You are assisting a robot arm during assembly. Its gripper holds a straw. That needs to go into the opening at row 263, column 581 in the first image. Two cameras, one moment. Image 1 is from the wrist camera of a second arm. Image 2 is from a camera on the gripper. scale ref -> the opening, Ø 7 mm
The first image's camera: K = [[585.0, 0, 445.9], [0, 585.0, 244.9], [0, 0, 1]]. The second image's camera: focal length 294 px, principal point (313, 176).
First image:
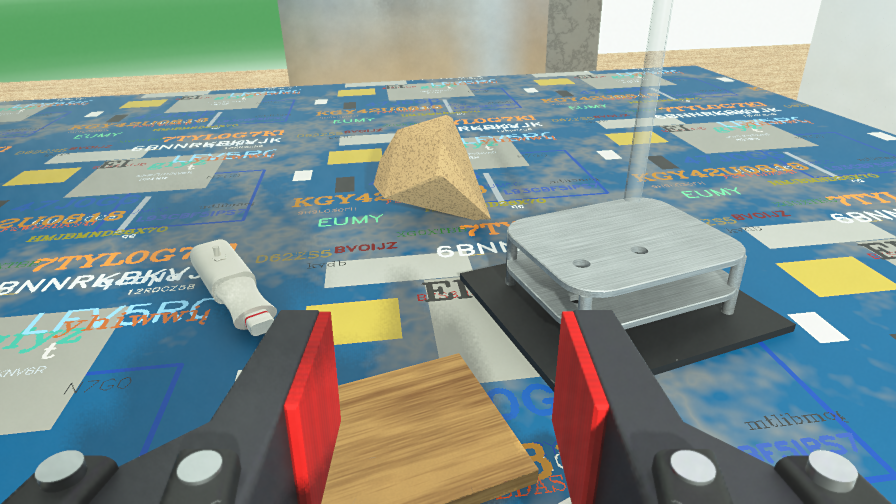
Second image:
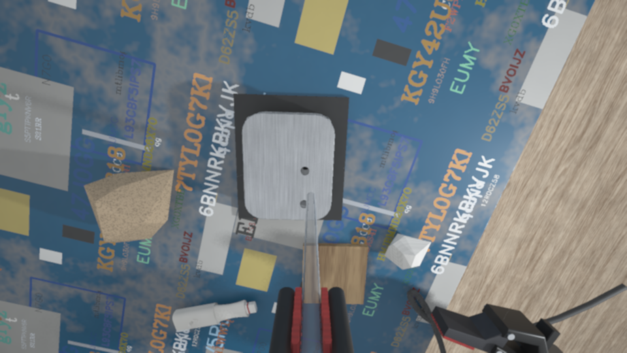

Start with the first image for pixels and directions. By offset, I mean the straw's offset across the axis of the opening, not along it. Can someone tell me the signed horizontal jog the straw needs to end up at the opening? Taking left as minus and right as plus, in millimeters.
-16 mm
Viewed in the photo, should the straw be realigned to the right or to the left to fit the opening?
Left
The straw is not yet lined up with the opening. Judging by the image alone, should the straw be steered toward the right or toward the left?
Toward the left
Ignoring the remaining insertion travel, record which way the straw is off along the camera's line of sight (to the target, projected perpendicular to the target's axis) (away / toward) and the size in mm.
Away, 6 mm
